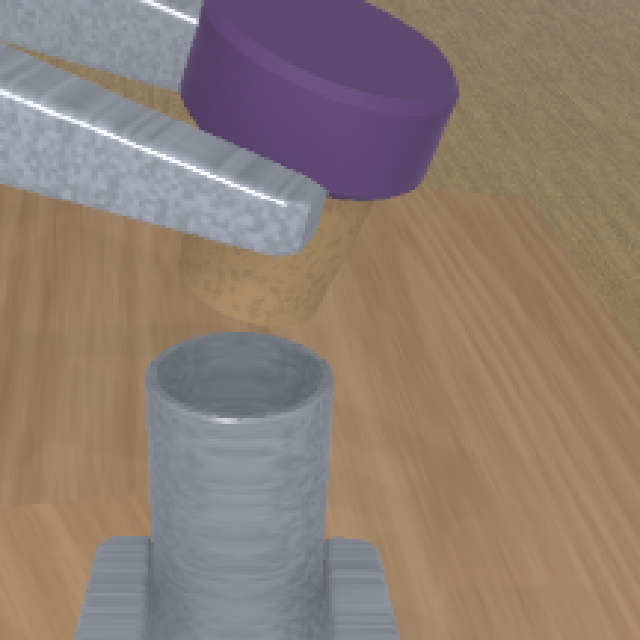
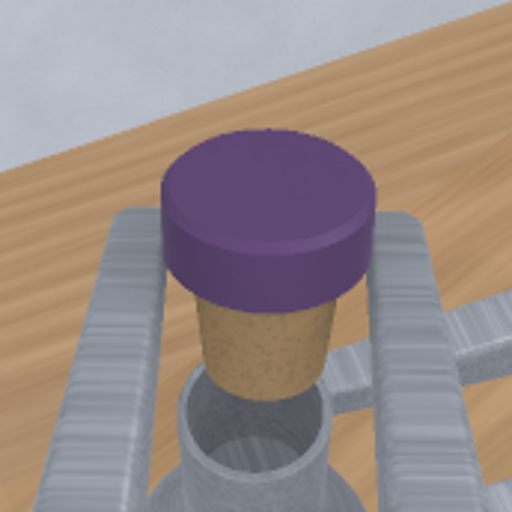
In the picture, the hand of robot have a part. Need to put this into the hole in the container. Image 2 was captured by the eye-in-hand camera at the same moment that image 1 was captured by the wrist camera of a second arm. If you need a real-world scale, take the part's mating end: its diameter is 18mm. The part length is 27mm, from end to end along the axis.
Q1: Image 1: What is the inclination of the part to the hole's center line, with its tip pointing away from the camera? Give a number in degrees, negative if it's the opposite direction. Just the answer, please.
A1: 6
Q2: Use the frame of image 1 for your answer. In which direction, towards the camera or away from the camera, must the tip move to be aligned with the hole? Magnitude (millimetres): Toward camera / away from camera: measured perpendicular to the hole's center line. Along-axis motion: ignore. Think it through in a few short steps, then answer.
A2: Image 1: tip at x=248, y=282, hole at x=239, y=372
Image 2: tip at x=264, y=358, hole at x=254, y=409
Let g be the gap along the axis, d the offset away from image 1's camera, and s the offset to the right in image 1
s ≈ 0.8 mm
In image 1 it looks 9.4 mm out along the axis: 0.88 g + 0.47 d = 9.4
In image 2 it looks 1.2 mm across the axis (right is positive): -0.94 d - 0.33 s = 1.2
Solving: g = 11.5 mm, d = -1.6 mm
Answer: 1.6 mm away
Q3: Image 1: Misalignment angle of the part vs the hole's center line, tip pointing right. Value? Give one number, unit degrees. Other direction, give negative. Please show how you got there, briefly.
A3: Tip at x=248, y=282
20 mm back along its center line: x=311, y=107
If it were straight, that would be at x=251, y=89
The difference has a component of 60.4 px right
At about 10.4 px/mm, that's 60.4 / 10.4 = 5.8 mm
Its rear end leans asin(5.8 / 20) = 17° that way, so its tip points left
Answer: -17
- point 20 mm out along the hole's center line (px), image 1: x=241, y=198
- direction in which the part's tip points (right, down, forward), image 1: [-0.31, 0.69, 0.65]
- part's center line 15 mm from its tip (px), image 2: x=266, y=266
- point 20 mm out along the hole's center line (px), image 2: x=255, y=333
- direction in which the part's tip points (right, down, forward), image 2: [-0.03, 0.79, 0.61]
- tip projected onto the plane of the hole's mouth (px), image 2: x=263, y=401
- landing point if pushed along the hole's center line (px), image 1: x=247, y=379
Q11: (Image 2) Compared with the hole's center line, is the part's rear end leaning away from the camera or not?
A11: yes
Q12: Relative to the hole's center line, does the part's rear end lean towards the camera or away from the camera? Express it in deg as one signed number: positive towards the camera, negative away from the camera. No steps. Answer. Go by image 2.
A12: -18
